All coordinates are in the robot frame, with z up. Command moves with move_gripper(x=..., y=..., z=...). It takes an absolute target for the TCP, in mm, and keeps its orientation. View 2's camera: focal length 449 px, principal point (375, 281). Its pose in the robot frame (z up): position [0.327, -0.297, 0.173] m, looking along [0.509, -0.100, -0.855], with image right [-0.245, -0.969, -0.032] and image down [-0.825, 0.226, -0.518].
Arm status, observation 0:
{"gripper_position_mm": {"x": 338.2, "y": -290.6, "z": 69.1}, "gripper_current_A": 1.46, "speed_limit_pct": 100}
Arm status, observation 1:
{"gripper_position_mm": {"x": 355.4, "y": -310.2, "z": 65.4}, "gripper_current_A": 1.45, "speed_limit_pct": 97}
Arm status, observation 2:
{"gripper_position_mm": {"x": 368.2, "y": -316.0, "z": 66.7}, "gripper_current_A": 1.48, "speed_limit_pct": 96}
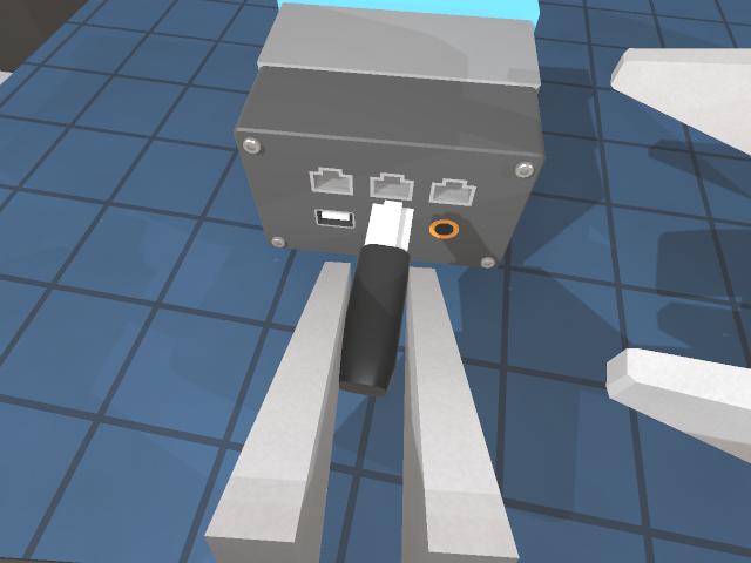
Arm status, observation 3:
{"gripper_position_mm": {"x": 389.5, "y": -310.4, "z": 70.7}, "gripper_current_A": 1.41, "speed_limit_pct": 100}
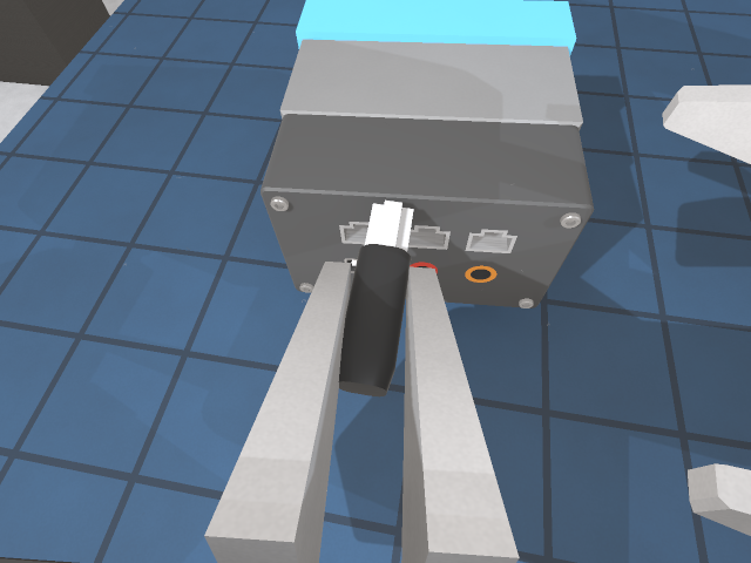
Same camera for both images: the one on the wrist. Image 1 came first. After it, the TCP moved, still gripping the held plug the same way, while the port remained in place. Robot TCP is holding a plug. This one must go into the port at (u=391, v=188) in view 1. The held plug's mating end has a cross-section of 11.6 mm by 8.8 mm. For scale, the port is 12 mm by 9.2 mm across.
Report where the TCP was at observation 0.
{"x": 338.2, "y": -290.6, "z": 69.1}

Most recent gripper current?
1.41 A
